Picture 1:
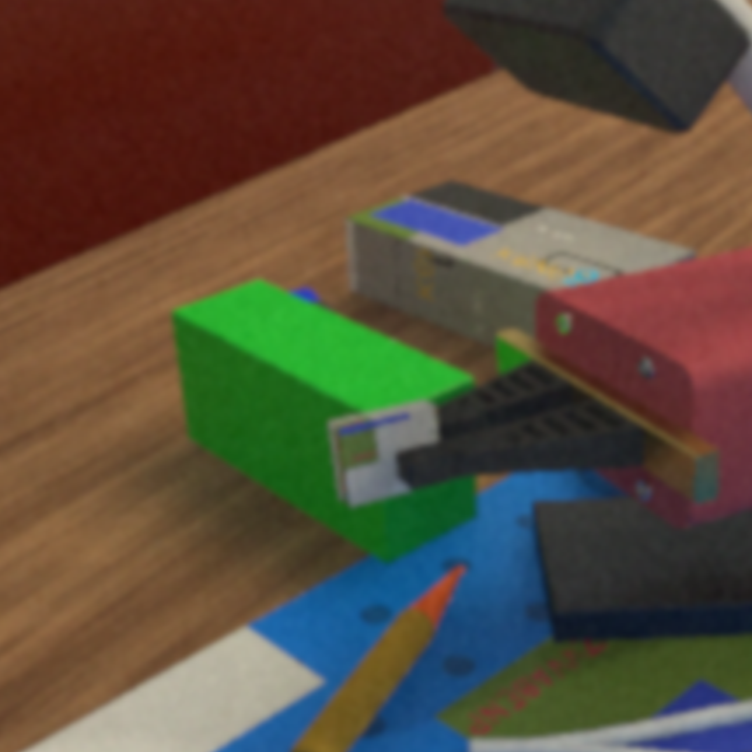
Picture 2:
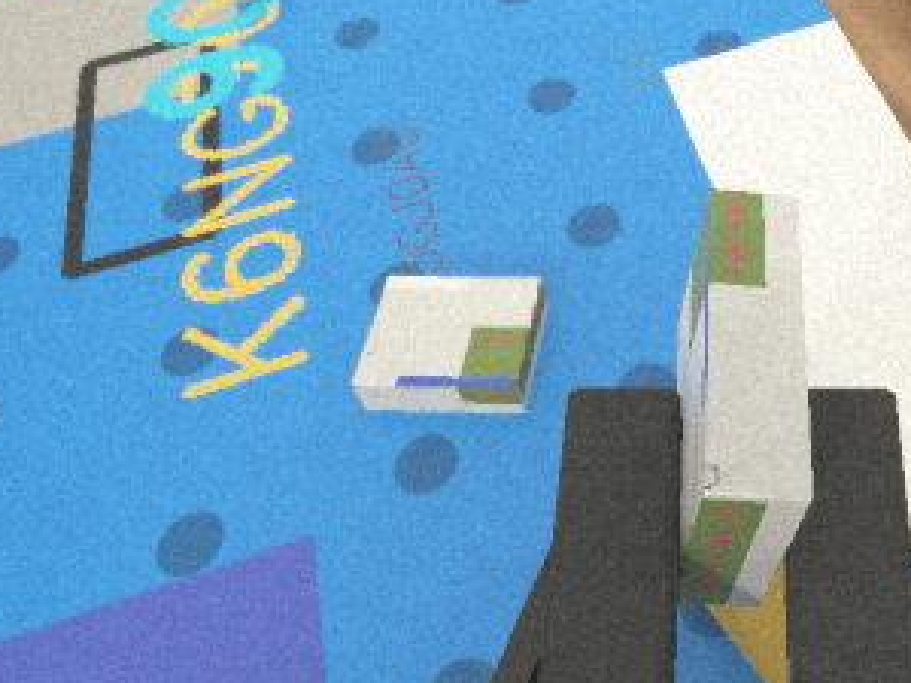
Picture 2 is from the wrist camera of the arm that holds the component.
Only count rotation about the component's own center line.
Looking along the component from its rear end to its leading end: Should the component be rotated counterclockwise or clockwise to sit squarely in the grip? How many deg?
Counterclockwise, 9.0°
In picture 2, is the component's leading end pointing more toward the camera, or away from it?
Away
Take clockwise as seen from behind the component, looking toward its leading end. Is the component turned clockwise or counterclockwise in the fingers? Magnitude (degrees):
Clockwise, 9.0°
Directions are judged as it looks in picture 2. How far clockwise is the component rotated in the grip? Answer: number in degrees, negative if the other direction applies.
9.0
